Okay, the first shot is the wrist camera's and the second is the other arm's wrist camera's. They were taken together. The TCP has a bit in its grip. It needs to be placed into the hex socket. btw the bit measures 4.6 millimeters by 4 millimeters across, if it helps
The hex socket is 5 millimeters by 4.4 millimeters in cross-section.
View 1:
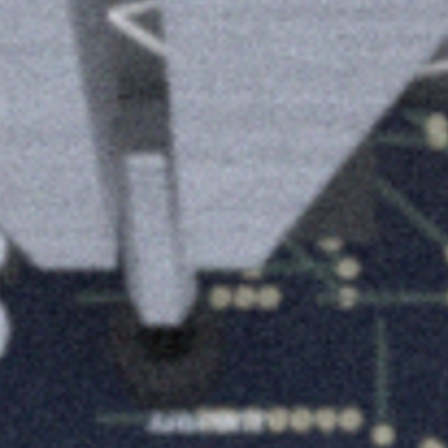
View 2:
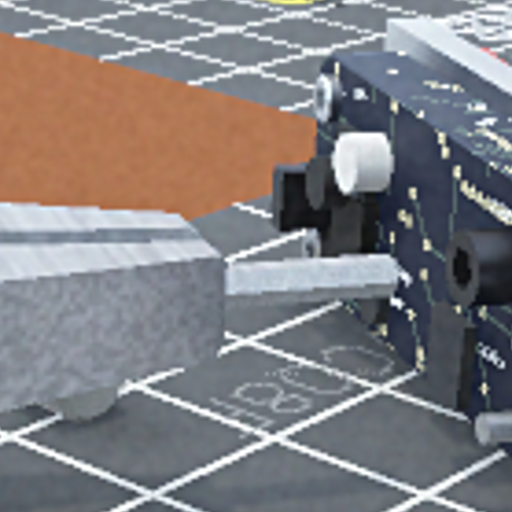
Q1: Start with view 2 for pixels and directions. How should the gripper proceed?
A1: It's lined up and straight, so slide it straight in.
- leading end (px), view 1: (163, 297)
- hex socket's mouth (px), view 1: (166, 336)
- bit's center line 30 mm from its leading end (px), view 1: (146, 133)
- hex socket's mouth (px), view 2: (461, 269)
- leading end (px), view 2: (392, 274)
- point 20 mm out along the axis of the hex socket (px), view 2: (292, 281)
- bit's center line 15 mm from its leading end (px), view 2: (263, 283)
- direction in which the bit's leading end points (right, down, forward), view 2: [0.92, -0.11, 0.38]
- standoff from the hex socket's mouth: 8.4 mm
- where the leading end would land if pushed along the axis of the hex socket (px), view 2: (461, 269)
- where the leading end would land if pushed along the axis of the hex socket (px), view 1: (166, 335)
